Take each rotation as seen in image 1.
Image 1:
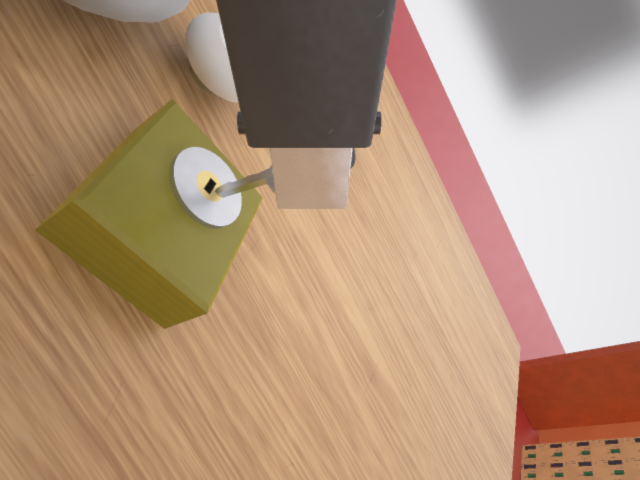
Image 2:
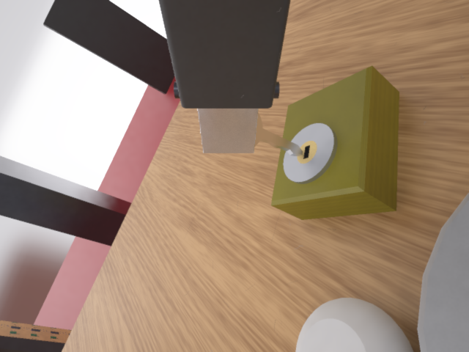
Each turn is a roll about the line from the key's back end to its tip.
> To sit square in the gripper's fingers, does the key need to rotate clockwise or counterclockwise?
counterclockwise
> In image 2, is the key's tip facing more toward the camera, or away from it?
away
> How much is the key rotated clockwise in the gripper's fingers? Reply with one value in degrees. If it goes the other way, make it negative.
13.7
